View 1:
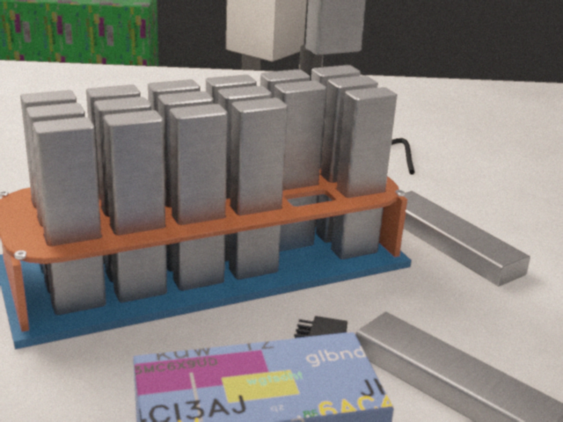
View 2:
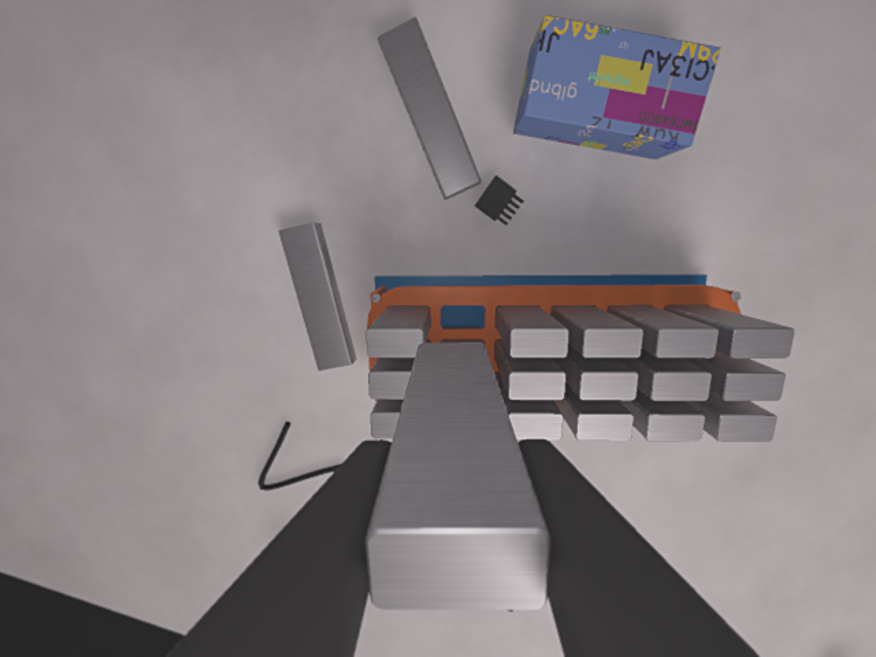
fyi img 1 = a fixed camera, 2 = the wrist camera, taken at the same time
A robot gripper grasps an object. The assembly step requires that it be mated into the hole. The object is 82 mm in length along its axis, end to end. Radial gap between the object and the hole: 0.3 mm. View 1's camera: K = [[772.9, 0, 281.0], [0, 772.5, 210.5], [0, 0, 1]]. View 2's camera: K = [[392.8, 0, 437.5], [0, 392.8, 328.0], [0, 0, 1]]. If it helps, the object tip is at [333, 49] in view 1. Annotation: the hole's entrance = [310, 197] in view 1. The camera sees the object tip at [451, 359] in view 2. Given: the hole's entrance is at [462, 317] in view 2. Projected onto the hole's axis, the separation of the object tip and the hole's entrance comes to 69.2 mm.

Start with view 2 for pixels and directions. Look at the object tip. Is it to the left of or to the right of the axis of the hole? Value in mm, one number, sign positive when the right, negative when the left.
-5.6
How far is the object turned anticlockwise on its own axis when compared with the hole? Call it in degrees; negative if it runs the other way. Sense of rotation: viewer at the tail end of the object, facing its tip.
1
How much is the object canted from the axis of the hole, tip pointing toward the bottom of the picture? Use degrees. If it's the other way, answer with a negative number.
0
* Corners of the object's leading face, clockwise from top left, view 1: [304, 47], [348, 43], [362, 51], [316, 55]
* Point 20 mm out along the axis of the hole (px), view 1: [313, 158]
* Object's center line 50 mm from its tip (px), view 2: [453, 438]
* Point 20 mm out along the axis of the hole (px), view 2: [464, 326]
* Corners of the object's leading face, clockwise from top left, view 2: [417, 342], [485, 341], [485, 376], [418, 377]
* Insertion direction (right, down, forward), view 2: [0.03, -0.23, 0.97]
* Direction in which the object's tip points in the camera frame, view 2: [0.02, -0.23, 0.97]
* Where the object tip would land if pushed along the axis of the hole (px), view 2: [451, 317]
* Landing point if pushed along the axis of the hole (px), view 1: [321, 196]
